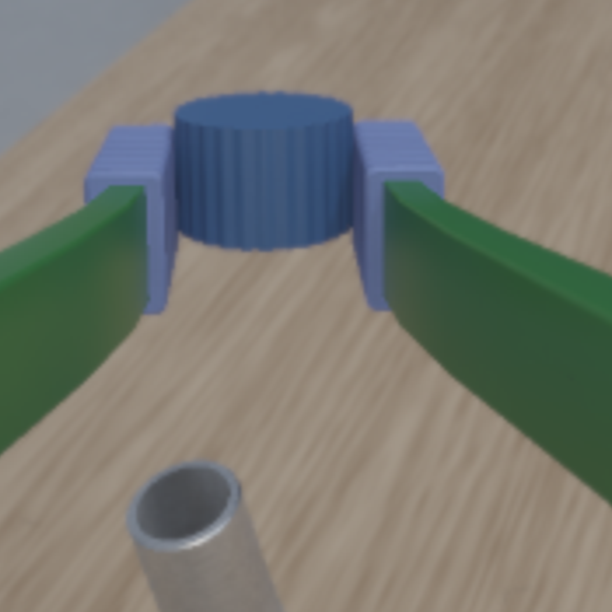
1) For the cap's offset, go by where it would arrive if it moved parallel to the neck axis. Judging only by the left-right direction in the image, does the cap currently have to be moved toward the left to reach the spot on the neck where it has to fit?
Yes

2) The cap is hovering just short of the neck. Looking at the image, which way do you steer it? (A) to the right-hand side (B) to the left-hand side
B

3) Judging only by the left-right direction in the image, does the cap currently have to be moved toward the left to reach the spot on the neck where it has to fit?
Yes

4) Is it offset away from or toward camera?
Away

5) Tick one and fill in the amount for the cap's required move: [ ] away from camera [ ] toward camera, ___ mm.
Toward camera, 3 mm

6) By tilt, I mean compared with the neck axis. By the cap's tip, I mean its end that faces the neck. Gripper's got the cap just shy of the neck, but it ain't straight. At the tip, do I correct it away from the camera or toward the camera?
Away

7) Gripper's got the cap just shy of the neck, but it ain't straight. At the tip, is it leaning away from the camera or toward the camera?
Toward

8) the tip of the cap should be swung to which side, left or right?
right

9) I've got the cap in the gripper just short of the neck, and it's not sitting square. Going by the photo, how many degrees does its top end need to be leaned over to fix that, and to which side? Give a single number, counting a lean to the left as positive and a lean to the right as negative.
15°
